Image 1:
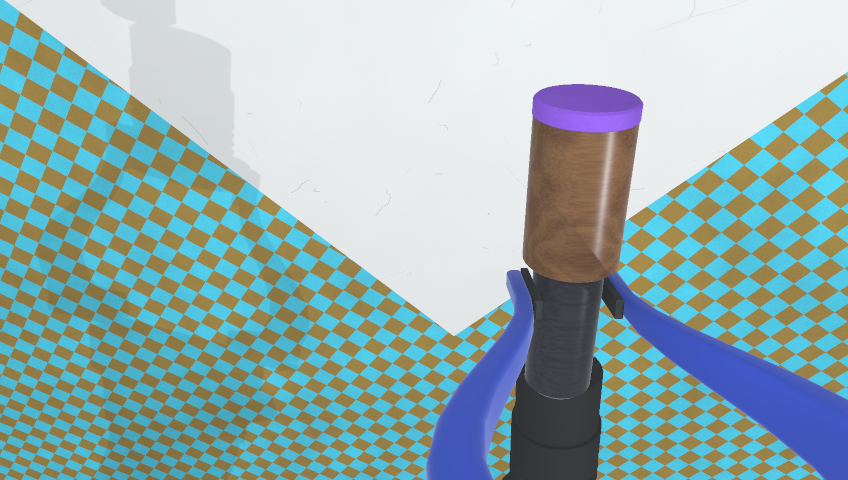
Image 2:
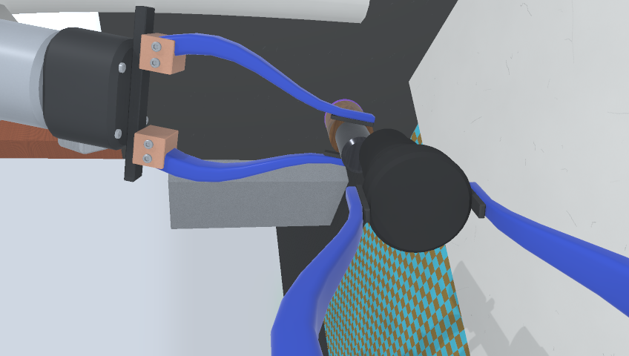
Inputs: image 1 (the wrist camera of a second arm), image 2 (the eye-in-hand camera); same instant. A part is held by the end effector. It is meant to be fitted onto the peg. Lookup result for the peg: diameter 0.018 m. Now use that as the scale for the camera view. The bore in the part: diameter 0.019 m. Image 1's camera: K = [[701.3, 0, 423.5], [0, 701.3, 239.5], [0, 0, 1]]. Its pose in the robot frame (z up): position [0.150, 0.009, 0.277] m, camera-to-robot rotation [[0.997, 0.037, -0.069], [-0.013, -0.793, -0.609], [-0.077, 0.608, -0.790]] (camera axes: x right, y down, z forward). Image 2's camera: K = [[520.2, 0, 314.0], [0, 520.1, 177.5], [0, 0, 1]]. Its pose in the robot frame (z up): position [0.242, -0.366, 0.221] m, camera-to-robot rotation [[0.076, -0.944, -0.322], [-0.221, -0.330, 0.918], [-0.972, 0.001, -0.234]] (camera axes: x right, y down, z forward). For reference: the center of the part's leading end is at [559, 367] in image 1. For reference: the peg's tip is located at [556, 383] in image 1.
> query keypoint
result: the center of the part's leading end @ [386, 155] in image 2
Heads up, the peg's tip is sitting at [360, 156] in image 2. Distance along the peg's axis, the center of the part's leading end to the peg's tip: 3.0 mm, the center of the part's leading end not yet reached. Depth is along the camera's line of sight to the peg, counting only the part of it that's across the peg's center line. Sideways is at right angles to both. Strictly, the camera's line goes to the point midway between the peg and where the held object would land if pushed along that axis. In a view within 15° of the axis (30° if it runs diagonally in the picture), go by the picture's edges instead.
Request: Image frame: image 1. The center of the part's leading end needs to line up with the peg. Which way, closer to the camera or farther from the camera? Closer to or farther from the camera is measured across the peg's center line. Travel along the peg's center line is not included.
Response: closer

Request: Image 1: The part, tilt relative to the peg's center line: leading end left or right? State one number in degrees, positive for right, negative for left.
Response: -2

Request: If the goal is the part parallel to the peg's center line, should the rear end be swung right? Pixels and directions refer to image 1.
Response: no
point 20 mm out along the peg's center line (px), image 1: [550, 437]
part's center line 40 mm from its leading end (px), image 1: [552, 467]
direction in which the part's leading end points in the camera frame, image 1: [-0.03, -0.89, -0.45]
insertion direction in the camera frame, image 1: [0.00, -0.89, -0.46]
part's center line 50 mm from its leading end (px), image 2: [408, 188]
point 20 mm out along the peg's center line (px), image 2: [366, 169]
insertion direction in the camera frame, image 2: [-0.04, -0.33, 0.94]
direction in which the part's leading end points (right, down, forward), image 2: [-0.04, -0.29, 0.96]
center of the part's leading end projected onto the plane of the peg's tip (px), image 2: [384, 153]
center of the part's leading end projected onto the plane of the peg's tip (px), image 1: [560, 359]
